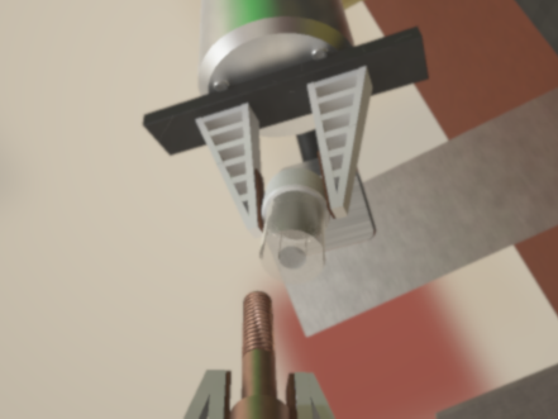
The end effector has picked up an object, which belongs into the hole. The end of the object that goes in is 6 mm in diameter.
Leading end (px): (257, 301)
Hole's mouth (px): (292, 257)
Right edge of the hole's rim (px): (306, 259)
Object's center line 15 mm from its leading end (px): (258, 365)
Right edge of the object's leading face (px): (272, 302)
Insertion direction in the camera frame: [0.12, -0.36, 0.92]
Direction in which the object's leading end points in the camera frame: [-0.02, -0.36, 0.93]
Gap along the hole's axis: 18.2 mm
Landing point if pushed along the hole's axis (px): (267, 245)
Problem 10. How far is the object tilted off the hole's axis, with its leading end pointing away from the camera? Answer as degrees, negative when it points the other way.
+1
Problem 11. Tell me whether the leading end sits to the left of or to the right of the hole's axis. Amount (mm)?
Left, 6.3 mm
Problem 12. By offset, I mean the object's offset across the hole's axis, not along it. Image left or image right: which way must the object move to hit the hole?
Image right
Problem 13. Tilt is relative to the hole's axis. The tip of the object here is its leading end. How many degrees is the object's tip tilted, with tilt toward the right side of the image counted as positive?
-8°
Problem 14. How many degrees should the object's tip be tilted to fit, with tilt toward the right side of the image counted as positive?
8°
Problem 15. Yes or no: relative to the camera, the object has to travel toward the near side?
No
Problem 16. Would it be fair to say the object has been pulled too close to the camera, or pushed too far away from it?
pulled
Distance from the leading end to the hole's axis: 6.7 mm
